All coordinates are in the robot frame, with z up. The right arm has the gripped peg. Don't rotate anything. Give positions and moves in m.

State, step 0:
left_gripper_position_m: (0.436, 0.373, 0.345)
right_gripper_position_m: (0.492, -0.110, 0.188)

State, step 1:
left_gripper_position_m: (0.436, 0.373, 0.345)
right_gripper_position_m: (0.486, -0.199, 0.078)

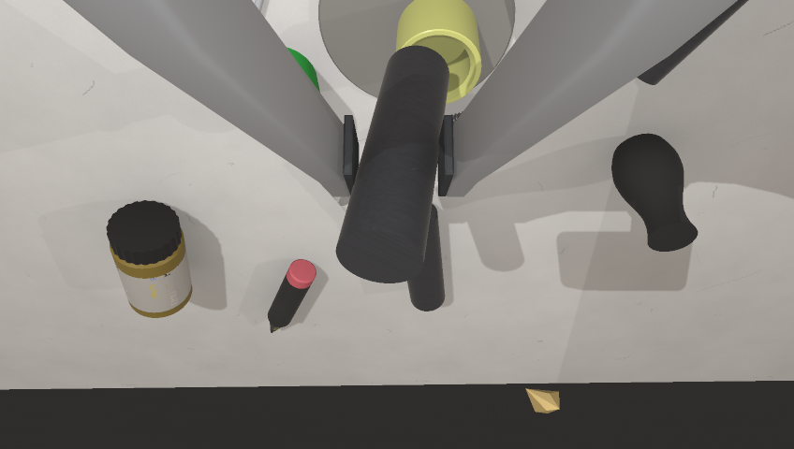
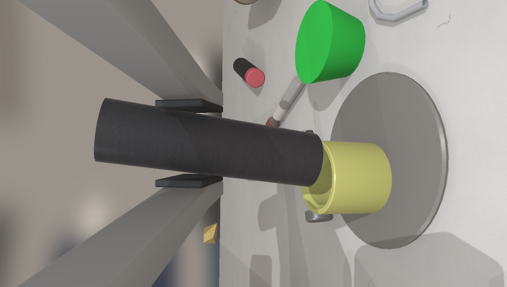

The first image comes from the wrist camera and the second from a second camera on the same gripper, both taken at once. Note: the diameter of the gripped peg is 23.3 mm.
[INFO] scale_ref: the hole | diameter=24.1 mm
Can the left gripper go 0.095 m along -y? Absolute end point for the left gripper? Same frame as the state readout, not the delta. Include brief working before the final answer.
Now at (0.436, 0.373, 0.345)
Move by (0.000, -0.095, 0.000)
x: 0.436 + 0.000 = 0.436
y: 0.373 - 0.095 = 0.278
z: 0.345 + 0.000 = 0.345
Final answer: (0.436, 0.278, 0.345)

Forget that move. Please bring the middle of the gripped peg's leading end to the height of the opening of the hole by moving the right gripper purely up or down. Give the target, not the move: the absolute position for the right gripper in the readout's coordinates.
(0.486, -0.199, 0.075)
